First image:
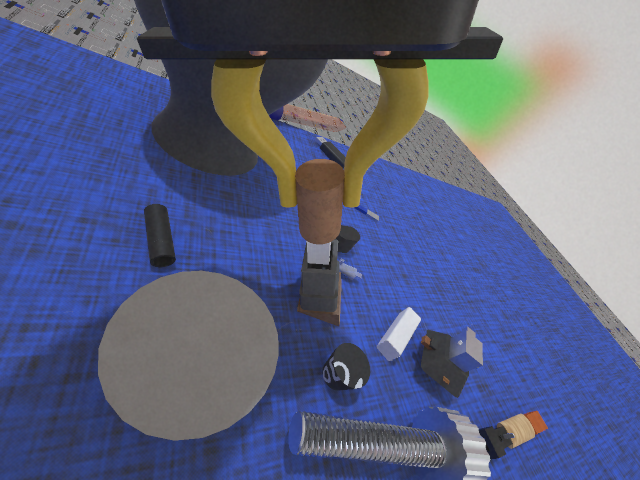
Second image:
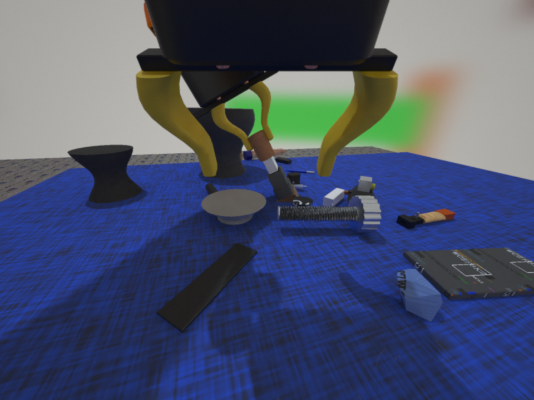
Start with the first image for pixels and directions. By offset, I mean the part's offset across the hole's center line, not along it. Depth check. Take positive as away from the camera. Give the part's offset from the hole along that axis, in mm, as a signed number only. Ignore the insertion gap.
+1.8
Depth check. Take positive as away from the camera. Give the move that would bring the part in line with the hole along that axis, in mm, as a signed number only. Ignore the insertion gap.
-1.8
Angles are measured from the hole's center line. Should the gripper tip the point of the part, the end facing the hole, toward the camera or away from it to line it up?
Toward the camera
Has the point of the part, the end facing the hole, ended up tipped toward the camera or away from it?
Away from it
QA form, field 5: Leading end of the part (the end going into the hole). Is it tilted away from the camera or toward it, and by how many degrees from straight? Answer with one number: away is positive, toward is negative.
2°
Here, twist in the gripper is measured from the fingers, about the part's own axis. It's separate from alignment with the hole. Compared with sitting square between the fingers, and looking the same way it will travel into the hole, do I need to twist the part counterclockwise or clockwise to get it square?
counterclockwise
